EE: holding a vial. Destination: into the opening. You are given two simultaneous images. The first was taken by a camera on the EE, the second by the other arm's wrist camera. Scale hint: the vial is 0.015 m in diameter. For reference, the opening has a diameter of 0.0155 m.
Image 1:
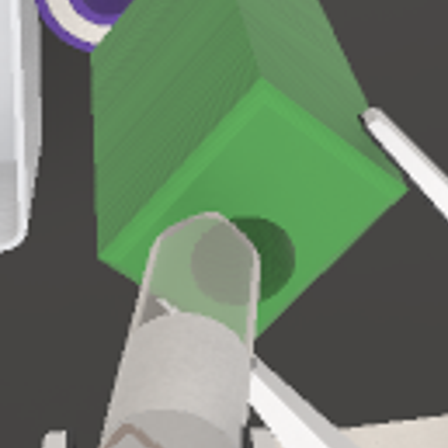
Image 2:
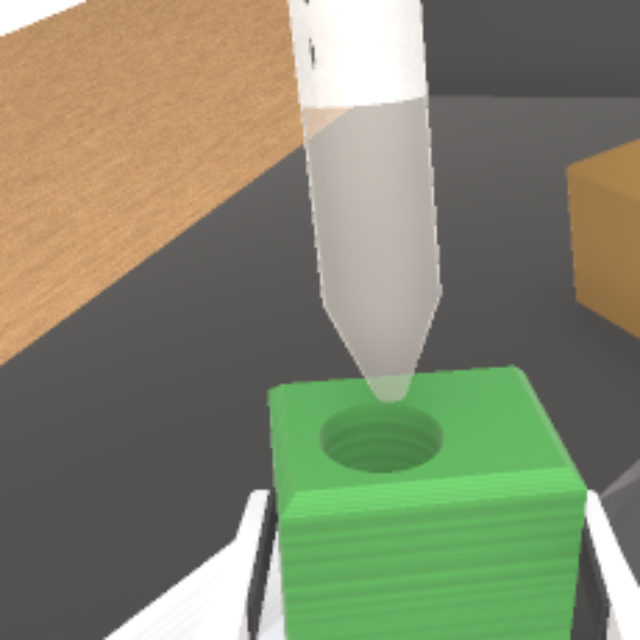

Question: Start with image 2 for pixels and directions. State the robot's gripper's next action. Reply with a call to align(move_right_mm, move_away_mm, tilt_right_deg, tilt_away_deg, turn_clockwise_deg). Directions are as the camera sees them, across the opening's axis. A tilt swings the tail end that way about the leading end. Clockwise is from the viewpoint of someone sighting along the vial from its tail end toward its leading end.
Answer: align(-1.2, -8.5, 5, -9, 0)
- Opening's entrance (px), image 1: [243, 262]
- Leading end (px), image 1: [211, 222]
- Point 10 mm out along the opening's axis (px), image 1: [251, 300]
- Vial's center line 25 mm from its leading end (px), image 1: [196, 311]
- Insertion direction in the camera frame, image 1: [-0.03, -0.55, 0.84]
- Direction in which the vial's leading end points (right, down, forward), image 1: [0.15, -0.49, 0.86]
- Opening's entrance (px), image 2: [381, 436]
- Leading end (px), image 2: [390, 396]
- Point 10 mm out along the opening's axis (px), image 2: [381, 365]
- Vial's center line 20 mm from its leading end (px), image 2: [377, 247]
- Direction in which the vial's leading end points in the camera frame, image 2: [0.08, 0.94, 0.33]
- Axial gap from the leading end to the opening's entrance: 0.0005 m
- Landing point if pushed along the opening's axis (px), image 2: [390, 399]
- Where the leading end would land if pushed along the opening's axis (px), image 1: [211, 221]
